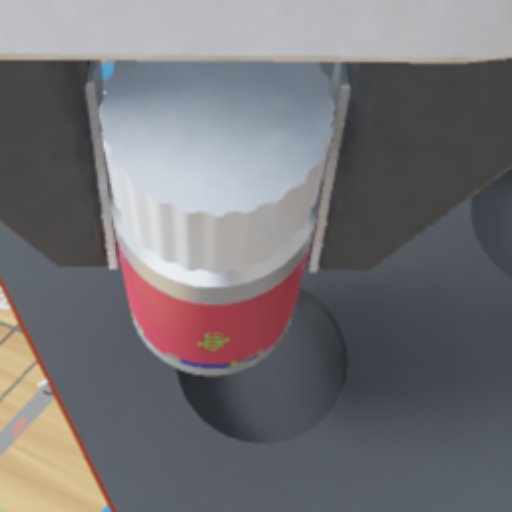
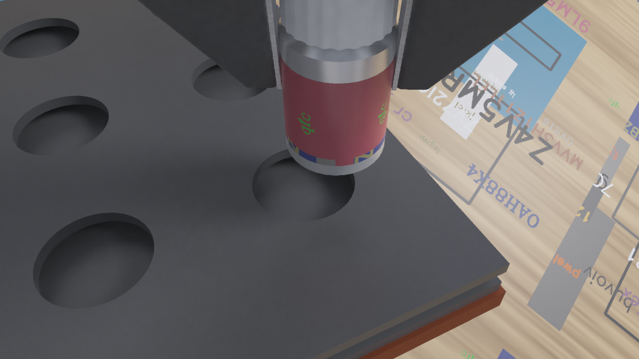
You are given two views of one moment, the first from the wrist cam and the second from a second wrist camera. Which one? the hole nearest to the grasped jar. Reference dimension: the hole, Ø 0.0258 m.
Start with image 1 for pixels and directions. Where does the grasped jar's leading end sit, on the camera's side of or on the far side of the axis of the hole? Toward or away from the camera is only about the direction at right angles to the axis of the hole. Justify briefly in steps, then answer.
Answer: Image 1: leading end at x=211, y=303, hole at x=261, y=359
Image 2: leading end at x=335, y=144, hole at x=303, y=181
Let g be the gap along the axis, d the offset away from image 1's camera, and s the offset to the right in image 1
s ≈ -8.0 mm
In image 1 it looks 5.8 mm out along the axis: 0.27 g + 0.96 d + 0.1 s = 5.8
In image 2 it looks 8.0 mm out along the axis: 0.69 g - 0.71 d + 0.14 s = 8.0
Solving: g = 15.7 mm, d = 2.4 mm
So: Far side
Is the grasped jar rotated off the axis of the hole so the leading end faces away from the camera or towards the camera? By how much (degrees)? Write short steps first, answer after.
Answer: Leading end at x=211, y=303
30 mm back along its center line: x=214, y=192
If it were straight, that would be at x=215, y=207
The difference has a component of 15.0 px away from the camera
At about 9.07 px/mm, that's 15.0 / 9.07 = 1.7 mm
Its back end leans asin(1.7 / 30) = 3° that way, so its leading end points towards the camera
So: Towards, 3°
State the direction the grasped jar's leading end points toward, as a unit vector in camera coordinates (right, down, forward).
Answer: [0.02, 0.25, 0.97]
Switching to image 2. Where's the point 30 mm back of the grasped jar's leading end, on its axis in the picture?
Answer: x=337, y=29
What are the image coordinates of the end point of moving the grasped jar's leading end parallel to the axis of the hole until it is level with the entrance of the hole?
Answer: x=334, y=192
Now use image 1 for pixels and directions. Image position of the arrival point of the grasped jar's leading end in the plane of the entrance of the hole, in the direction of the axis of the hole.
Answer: x=210, y=336
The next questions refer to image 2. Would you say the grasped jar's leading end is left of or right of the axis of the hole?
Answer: Right
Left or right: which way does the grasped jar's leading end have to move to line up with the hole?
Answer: Left
